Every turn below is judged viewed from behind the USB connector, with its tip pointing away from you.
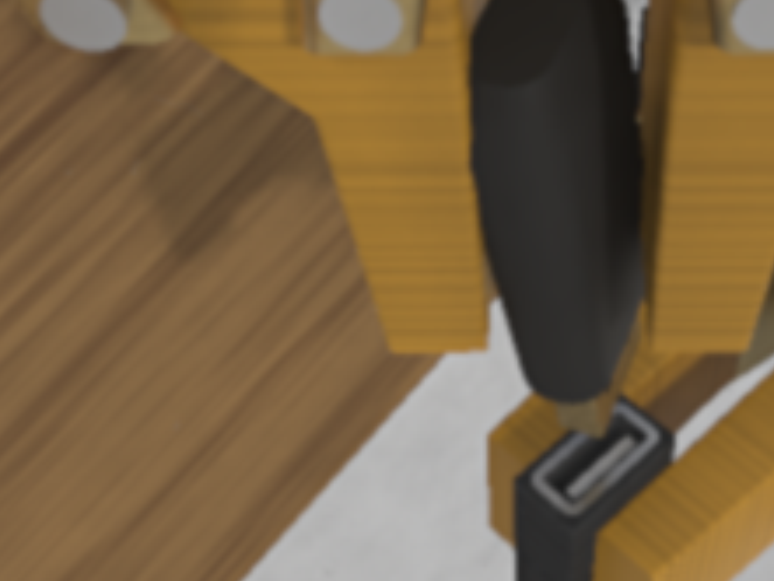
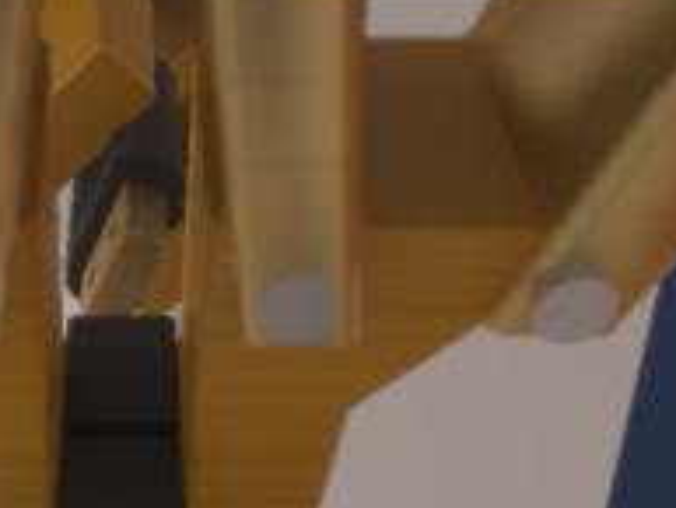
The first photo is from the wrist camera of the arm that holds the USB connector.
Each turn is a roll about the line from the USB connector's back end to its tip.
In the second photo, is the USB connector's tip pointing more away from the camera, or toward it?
toward
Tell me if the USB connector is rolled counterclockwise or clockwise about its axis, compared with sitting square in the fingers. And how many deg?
clockwise, 21 degrees
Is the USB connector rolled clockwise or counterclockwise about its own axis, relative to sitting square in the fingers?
clockwise
